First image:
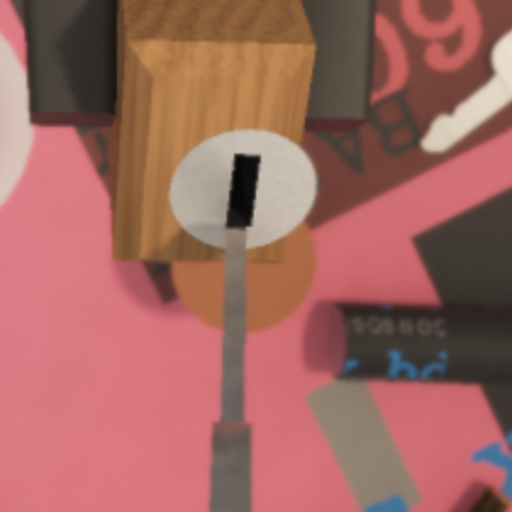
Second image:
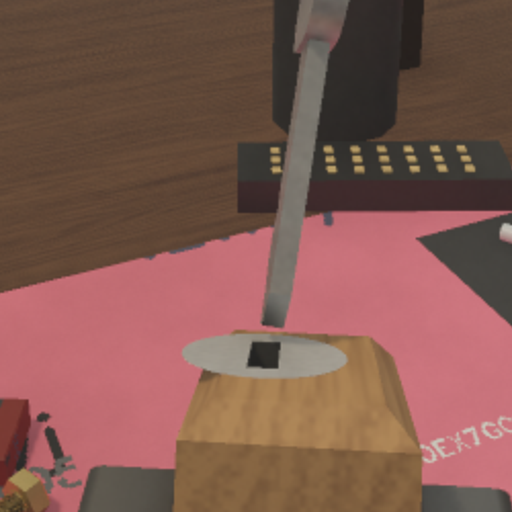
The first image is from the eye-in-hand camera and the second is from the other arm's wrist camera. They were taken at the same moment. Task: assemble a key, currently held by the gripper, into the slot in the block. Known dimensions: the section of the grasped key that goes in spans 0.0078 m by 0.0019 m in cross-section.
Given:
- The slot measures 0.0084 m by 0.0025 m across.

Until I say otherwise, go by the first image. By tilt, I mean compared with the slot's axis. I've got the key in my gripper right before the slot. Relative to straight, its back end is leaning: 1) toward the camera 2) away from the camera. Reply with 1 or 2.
2
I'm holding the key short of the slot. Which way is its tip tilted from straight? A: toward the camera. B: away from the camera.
A
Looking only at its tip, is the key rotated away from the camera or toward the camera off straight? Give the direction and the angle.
Toward the camera, 6°
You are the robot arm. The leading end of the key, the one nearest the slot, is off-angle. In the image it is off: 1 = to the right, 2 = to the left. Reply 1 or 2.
1
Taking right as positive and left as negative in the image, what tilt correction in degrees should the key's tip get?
-9°
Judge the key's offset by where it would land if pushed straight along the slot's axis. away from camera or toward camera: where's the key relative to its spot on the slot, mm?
away from camera, 3.9 mm
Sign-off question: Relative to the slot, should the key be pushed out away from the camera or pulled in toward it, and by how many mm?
In toward the camera, 3.9 mm
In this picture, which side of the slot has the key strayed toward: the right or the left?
It has strayed toward the left.
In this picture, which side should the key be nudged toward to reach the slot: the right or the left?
It should be nudged toward the right.
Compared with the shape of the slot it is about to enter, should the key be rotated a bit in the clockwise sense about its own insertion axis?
Yes
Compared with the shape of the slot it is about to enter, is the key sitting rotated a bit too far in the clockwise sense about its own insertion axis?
No
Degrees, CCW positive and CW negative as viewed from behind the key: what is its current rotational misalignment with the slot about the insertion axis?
5°
